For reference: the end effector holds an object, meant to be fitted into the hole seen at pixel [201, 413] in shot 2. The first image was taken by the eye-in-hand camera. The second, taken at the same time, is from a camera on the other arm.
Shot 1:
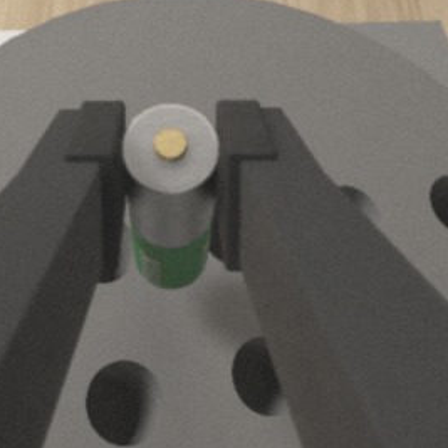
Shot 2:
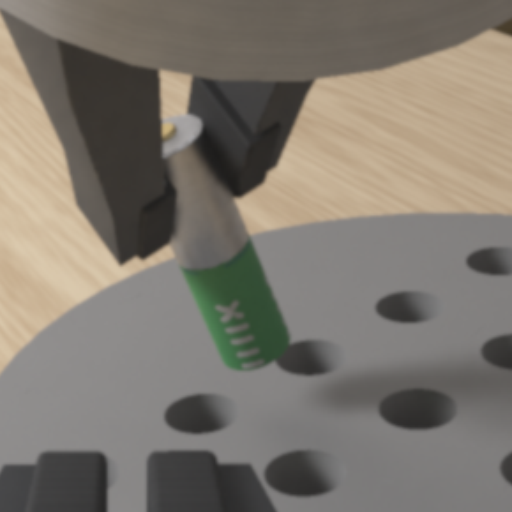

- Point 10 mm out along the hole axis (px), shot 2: [197, 370]

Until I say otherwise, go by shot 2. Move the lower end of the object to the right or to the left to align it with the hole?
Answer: Left
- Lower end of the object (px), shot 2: [256, 347]
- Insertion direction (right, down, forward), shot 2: [0.11, 0.87, 0.48]
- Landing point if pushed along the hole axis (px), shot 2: [261, 405]
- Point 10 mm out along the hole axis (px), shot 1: [111, 231]

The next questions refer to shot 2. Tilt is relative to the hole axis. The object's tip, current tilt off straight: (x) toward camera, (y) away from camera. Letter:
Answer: y
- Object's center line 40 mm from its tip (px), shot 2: [184, 182]
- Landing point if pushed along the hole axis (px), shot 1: [152, 271]
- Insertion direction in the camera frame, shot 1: [-0.30, 0.50, 0.81]

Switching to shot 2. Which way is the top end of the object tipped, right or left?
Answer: It's tipped left.

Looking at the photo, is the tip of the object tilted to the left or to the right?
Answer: To the right.
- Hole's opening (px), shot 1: [100, 246]
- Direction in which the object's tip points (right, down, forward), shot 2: [0.37, 0.75, 0.55]
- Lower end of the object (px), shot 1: [171, 253]

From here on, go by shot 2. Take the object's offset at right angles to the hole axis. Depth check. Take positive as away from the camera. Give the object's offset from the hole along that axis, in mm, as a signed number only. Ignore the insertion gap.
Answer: +1

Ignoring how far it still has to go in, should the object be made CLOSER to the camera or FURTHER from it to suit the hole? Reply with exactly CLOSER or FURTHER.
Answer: CLOSER

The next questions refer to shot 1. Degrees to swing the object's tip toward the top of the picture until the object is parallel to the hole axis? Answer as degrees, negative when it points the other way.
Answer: 0
